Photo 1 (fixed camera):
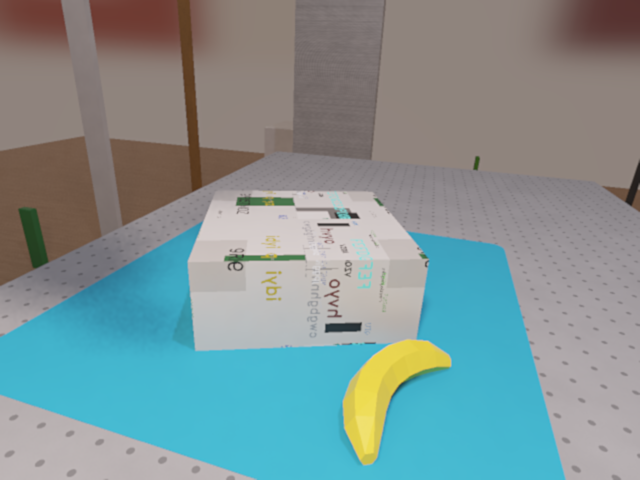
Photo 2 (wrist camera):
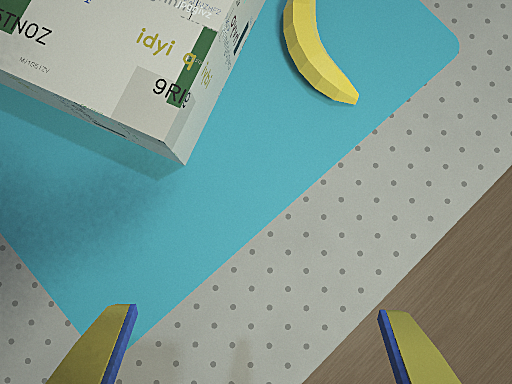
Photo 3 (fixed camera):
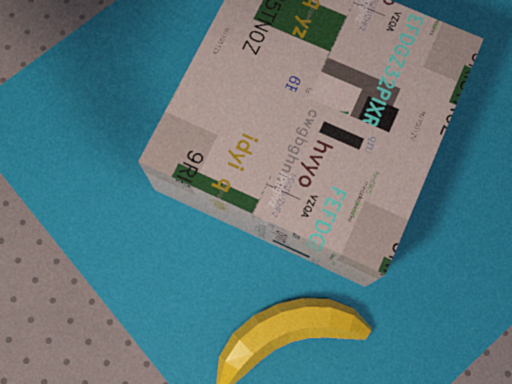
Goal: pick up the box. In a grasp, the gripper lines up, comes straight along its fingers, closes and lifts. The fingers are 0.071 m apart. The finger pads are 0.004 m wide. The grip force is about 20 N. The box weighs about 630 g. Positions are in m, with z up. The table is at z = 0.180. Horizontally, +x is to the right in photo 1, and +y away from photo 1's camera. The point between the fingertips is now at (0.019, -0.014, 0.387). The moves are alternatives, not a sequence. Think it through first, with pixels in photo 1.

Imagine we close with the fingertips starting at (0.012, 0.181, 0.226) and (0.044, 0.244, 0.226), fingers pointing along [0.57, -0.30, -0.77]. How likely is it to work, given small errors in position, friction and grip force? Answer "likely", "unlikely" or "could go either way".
Open fingertips: (167, 244) and (217, 222)
Their height above the table: 0.046 m
Way in: a finger hits the box at (216, 208).
Answer: unlikely

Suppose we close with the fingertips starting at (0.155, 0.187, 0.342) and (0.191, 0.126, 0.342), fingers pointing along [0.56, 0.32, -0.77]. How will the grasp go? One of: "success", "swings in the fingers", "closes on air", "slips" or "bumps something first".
Open fingertips: (324, 124) and (374, 137)
Their height above the table: 0.162 m
Way in: clear.
Between the pads: nothing. They close 0.110 m short of it.
Answer: closes on air
